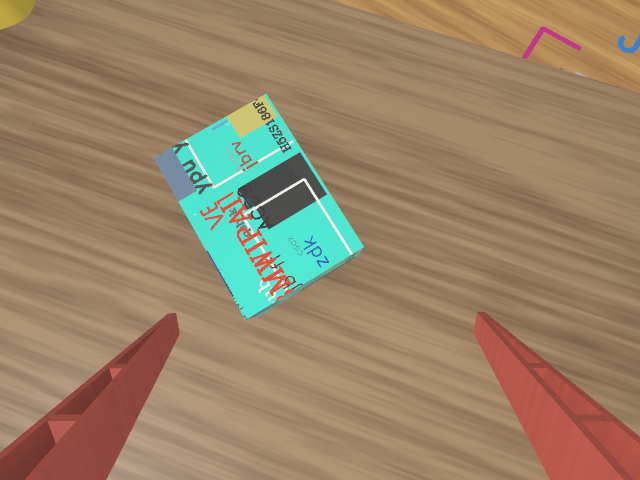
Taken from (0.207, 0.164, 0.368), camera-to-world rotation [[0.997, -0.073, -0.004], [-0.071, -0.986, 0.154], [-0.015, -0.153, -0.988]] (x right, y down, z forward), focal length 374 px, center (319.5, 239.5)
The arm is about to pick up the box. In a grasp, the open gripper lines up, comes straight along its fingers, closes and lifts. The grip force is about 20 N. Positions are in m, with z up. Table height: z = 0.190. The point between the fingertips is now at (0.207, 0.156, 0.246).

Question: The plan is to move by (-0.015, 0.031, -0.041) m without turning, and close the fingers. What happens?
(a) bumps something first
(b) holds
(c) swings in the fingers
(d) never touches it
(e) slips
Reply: b
